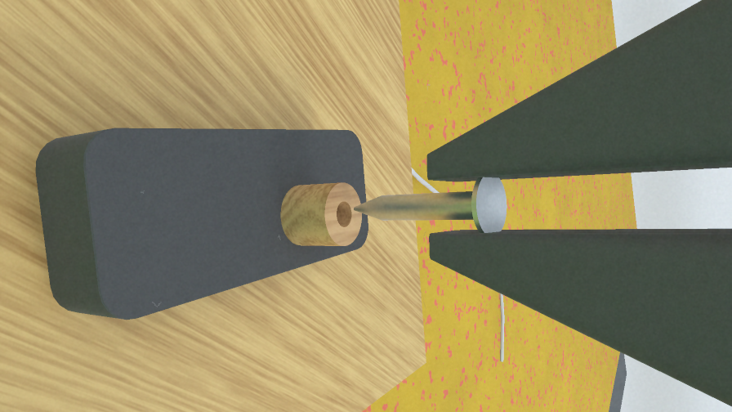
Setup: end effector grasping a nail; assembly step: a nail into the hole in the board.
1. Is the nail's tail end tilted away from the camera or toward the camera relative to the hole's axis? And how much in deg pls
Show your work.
If it were straight, the nail would be seen about 55° from end-on
It's seen about 49° from end-on
Its tail end leans 55 - 49 = 6° toward the camera, so its leading end points away from the camera
So: Toward, 6°

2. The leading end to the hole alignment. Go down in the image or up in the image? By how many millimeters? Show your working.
Leading end at (354,208), hole at (344,214)
Gap along the axis ≈ 1.4 mm
Pushed straight in, it lands at (349,208)
Its miss has a component of 5.3 px up in the image
Scale that way ≈ 4.28 px/mm
Offset = 5.3 / 4.28 = 1.2 mm
So: Down, 1.2 mm

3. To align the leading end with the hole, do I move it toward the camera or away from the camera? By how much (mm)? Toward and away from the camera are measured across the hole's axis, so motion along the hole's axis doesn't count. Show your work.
Leading end at (354,208), hole at (344,214)
Gap along the axis ≈ 1.4 mm
Pushed straight in, it lands at (349,208)
Its miss has a component of 5.8 px away from the camera
Scale that way ≈ 2.48 px/mm
Offset = 5.8 / 2.48 = 2.3 mm
So: Toward, 2.3 mm

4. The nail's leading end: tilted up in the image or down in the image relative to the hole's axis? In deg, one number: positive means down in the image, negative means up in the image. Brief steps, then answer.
Leading end at (354,208)
30 mm back along its center line: (467,205)
If it were straight, that would be at (475,205)
The difference has a component of 0.2 px down in the image
At about 4.96 px/mm, that's 0.2 / 4.96 = 0.0 mm
Its tail end leans asin(0.0 / 30) = 0° that way
So: 0

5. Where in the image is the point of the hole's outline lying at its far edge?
(351,214)

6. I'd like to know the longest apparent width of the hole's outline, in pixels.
26 px

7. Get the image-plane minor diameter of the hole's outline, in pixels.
15 px

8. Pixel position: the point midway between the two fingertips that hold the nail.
(443,206)

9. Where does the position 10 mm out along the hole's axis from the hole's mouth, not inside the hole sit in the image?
(380,213)

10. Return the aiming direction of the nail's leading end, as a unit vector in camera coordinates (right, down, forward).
[-0.76, 0.02, 0.65]

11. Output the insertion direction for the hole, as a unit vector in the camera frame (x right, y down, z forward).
[-0.83, 0.03, 0.55]

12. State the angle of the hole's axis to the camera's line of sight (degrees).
54°

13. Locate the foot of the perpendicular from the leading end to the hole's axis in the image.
(349,214)

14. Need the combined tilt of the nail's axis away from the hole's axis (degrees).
7°
